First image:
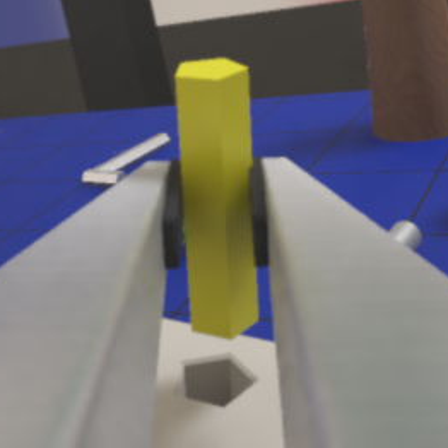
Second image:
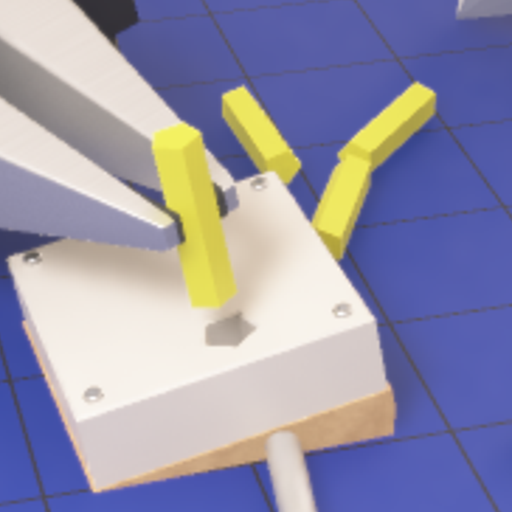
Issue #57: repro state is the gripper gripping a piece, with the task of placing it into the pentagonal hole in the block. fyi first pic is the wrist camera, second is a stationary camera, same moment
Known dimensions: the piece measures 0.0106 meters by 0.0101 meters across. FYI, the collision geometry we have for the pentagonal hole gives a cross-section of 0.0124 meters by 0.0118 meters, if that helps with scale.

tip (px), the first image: [222, 319]
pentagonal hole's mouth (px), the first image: [213, 378]
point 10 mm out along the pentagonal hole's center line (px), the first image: [210, 322]
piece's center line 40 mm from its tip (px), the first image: [209, 73]
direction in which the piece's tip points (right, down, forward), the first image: [0.06, 0.97, 0.24]
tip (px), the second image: [212, 295]
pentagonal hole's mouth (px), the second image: [227, 329]
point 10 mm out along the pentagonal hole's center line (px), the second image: [219, 293]
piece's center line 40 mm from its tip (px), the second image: [174, 139]
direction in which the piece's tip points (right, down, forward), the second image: [0.18, 0.80, 0.58]
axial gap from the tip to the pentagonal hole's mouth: 10.5 mm
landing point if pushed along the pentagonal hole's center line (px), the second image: [221, 333]
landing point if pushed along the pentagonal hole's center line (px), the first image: [225, 378]

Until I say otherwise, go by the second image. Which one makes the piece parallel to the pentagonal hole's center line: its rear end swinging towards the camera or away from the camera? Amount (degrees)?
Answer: towards, 1°

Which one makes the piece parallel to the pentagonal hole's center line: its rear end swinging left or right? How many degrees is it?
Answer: 0°

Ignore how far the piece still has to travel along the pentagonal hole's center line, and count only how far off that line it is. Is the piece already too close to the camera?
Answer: Yes

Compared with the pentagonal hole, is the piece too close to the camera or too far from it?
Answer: Too close

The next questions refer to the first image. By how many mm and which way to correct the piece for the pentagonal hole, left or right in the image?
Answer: 1.9 mm left

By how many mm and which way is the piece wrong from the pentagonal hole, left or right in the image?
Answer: 1.9 mm right
